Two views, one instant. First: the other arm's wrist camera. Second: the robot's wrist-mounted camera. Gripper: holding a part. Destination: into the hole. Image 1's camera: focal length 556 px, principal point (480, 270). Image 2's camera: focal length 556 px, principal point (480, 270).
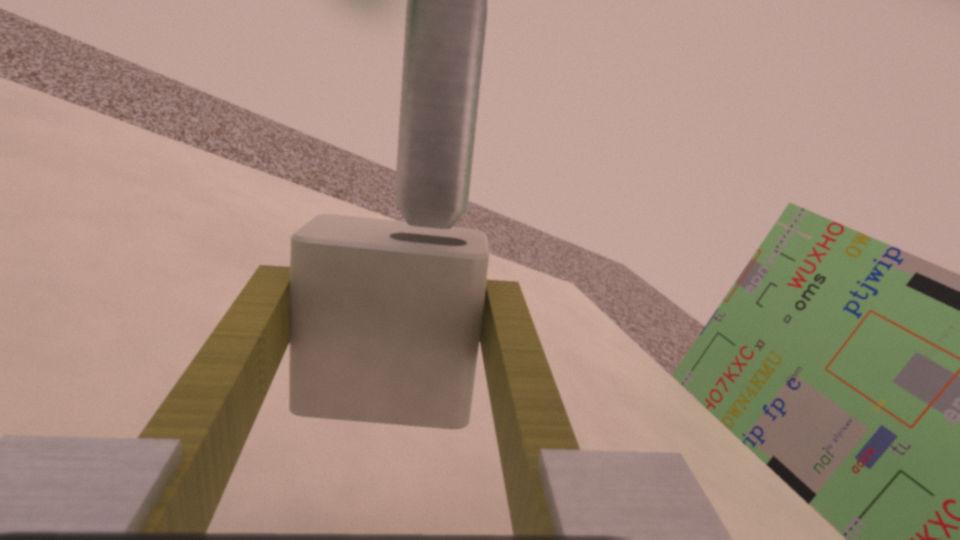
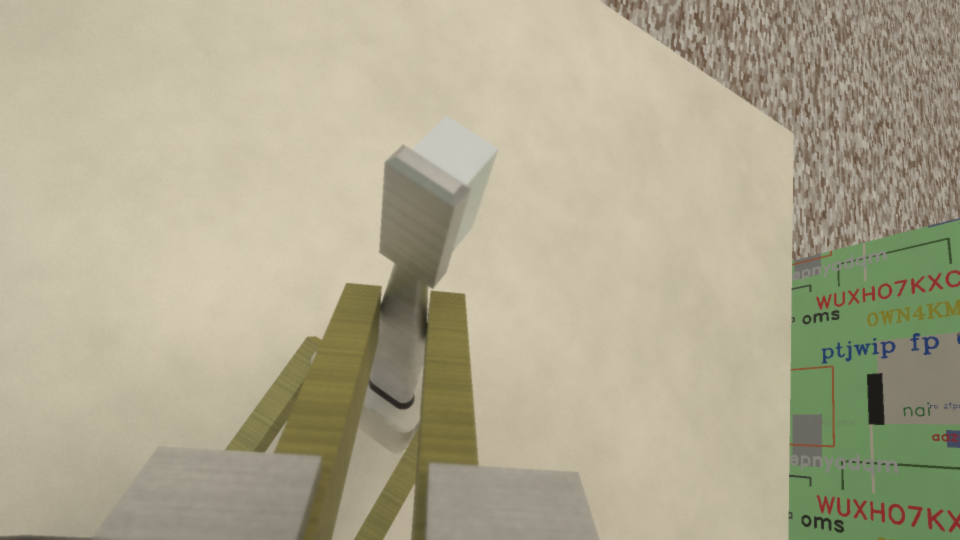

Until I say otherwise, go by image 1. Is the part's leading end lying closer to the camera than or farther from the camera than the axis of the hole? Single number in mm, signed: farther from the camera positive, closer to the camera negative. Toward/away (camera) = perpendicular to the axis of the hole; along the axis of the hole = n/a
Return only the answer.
-0.5
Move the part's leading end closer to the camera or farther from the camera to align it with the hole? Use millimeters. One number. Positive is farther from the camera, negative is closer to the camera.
0.5
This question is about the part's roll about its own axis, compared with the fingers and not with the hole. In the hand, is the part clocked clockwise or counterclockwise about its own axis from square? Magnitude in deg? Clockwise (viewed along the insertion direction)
clockwise, 30.5°
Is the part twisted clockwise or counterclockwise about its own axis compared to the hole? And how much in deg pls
0.0°
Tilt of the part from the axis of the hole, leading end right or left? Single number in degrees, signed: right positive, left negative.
0.2
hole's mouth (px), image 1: (428, 239)
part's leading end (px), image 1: (429, 225)
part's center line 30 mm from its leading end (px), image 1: (443, 58)
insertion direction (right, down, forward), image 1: [-0.11, 0.95, 0.29]
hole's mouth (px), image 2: (391, 389)
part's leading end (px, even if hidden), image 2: (390, 388)
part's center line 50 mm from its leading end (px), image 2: (402, 322)
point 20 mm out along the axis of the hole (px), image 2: (395, 368)
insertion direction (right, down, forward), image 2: [-0.19, 0.46, 0.87]
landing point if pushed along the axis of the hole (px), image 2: (390, 391)
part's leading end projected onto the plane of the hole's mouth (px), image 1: (428, 239)
